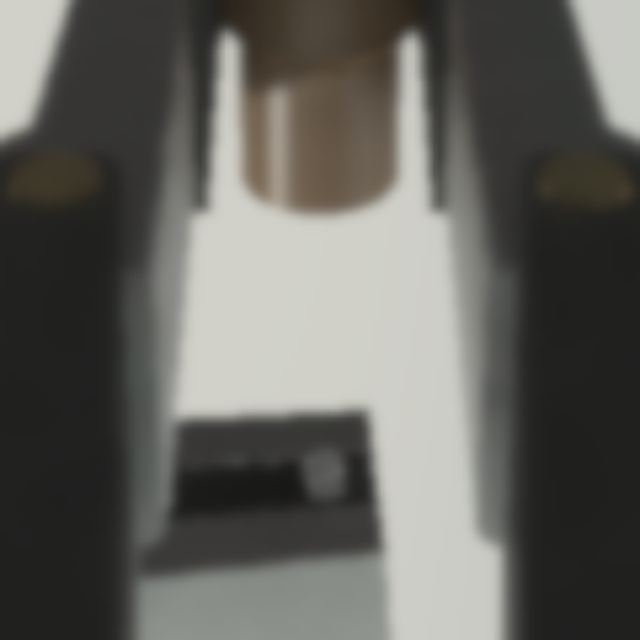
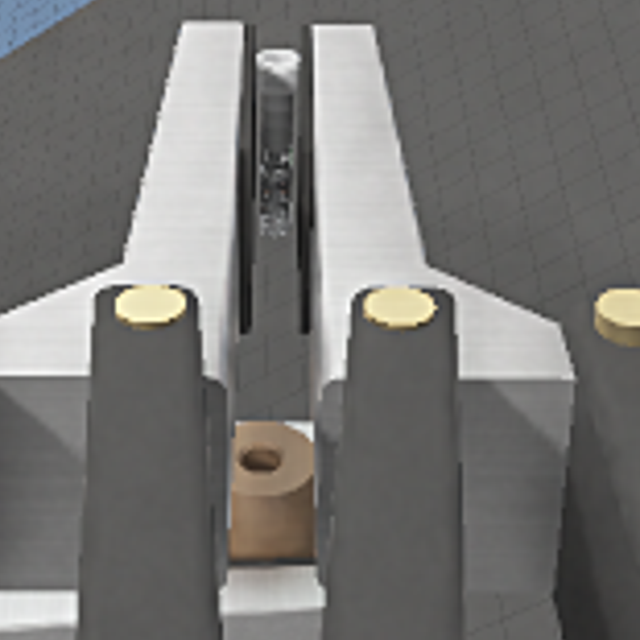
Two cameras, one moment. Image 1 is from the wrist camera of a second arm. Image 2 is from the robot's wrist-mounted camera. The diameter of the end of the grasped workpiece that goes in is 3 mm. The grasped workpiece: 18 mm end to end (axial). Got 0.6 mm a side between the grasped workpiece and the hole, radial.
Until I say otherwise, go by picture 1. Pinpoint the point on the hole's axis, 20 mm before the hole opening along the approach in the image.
x=319, y=393
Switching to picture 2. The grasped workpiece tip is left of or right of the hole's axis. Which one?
right
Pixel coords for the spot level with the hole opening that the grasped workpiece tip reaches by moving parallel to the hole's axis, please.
x=271, y=454
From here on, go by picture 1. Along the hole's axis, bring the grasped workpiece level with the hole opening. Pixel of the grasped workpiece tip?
x=325, y=163
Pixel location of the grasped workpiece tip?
x=325, y=461
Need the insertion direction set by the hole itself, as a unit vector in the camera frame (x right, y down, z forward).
[0.00, -0.89, -0.45]
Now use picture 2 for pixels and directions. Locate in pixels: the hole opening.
x=261, y=457
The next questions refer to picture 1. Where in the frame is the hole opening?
x=319, y=171
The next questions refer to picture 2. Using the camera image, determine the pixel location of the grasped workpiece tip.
x=275, y=229
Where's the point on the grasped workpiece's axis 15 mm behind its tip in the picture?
x=277, y=85
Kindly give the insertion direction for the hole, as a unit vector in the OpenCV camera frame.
[-0.03, 0.87, 0.49]
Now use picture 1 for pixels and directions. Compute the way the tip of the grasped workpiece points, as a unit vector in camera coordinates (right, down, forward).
[-0.06, -0.89, -0.45]
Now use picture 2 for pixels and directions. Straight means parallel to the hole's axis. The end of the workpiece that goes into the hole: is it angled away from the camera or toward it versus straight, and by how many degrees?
Toward the camera, 3°
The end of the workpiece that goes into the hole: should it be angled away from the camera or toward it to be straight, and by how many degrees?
Away from the camera, 3°
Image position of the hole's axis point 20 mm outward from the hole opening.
x=263, y=296
